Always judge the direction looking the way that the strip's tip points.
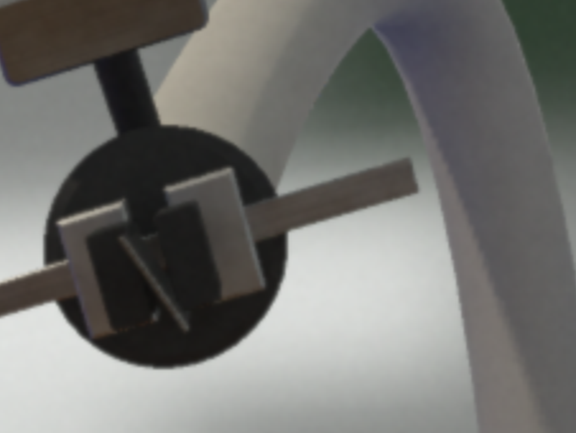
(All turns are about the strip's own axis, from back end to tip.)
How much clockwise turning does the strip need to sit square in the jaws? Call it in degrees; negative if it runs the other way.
-19

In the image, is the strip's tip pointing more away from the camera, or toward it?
toward
